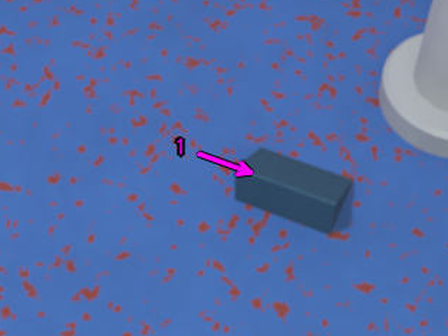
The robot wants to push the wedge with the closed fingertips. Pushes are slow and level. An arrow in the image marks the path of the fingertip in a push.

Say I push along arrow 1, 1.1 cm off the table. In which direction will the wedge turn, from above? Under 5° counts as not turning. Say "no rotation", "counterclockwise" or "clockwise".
no rotation
